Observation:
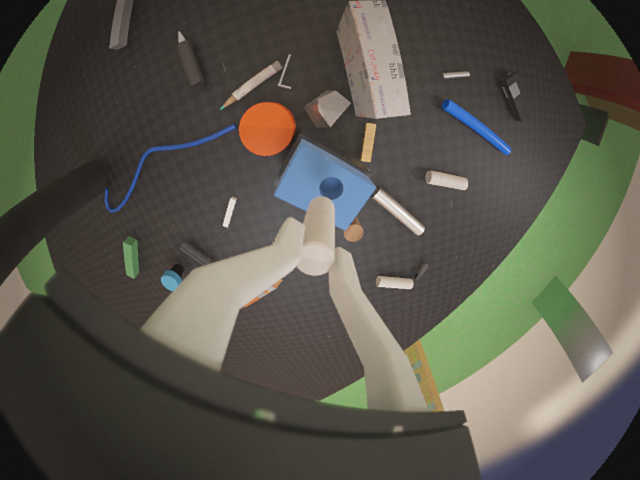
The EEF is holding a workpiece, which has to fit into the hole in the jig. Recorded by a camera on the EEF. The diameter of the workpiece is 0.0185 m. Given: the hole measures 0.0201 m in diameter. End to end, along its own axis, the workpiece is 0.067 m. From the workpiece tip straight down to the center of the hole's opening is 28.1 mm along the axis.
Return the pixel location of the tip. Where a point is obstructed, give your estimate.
[321, 208]
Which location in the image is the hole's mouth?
[331, 188]
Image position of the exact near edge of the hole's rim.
[329, 177]
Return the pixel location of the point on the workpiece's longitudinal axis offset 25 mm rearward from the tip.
[319, 222]
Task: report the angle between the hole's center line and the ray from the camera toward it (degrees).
20.3
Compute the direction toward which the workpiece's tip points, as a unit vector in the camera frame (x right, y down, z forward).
[0.06, -0.47, 0.88]
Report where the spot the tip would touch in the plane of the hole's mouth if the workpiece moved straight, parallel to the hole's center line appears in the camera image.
[319, 194]
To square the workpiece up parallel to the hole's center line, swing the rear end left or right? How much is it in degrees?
4.9° right
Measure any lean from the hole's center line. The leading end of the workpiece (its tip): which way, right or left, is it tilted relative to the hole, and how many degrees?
Right, 4.9°
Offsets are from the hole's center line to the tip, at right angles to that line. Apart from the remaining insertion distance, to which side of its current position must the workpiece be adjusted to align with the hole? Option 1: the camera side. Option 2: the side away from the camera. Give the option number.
1
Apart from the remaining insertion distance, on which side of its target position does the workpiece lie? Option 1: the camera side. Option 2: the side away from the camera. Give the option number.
2
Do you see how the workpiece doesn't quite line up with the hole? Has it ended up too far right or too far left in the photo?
It's ended up too far left.
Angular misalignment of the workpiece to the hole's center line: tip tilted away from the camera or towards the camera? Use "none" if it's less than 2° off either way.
Away
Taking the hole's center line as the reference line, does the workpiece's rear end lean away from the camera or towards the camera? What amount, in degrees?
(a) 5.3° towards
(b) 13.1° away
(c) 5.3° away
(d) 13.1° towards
a
